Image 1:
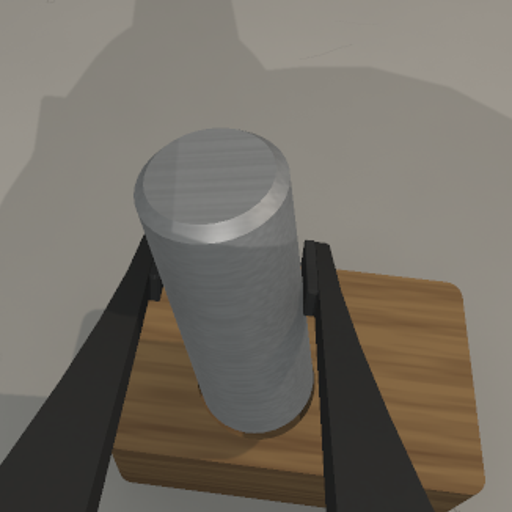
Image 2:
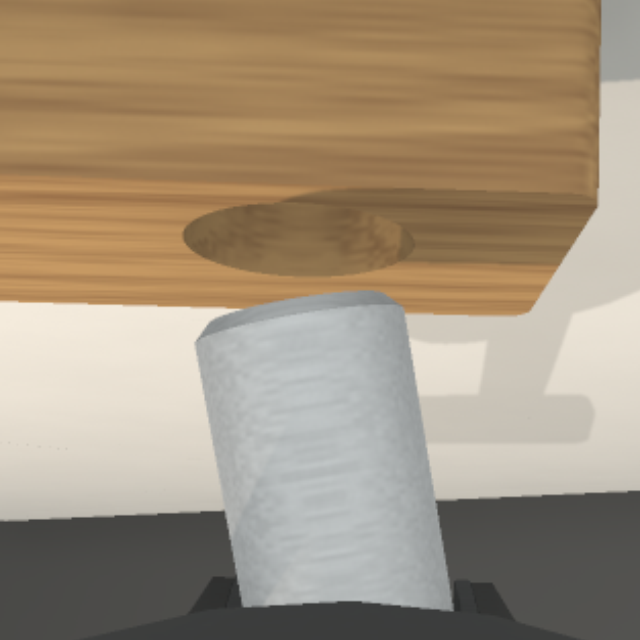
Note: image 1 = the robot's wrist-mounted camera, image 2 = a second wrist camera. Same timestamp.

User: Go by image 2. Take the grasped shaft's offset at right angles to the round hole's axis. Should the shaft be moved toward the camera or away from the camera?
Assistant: away from the camera

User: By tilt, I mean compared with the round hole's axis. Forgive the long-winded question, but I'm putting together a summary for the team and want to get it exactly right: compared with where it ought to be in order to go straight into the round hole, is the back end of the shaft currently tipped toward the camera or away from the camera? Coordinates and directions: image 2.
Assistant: Away

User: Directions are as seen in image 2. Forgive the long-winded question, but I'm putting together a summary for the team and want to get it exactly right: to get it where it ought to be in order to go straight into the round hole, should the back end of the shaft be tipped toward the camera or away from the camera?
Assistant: Toward

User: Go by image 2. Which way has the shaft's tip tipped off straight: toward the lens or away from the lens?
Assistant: Toward the lens, by 7.7°.

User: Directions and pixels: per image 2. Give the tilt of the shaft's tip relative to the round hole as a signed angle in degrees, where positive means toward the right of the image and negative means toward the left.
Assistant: -11.4°
